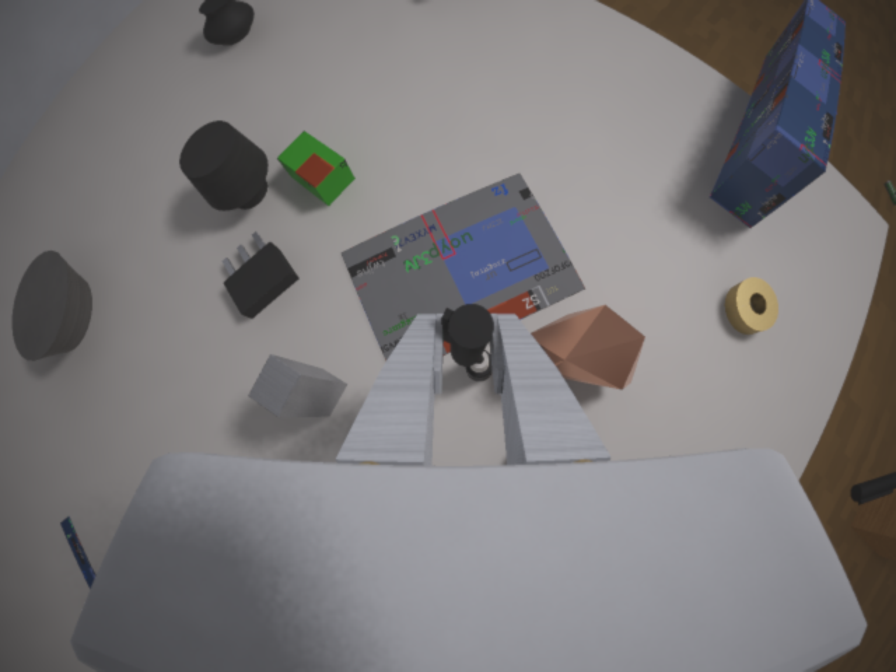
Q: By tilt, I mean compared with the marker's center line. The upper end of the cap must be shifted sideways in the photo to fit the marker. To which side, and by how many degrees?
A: Left, 3°
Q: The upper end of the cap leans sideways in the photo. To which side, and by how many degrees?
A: Right, 3°
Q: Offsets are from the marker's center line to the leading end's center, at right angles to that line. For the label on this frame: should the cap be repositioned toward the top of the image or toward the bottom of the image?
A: Bottom
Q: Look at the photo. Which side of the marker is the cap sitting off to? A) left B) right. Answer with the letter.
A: A
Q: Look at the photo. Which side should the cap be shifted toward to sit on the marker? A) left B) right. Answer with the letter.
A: B
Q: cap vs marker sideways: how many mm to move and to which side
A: 4.7 mm, right
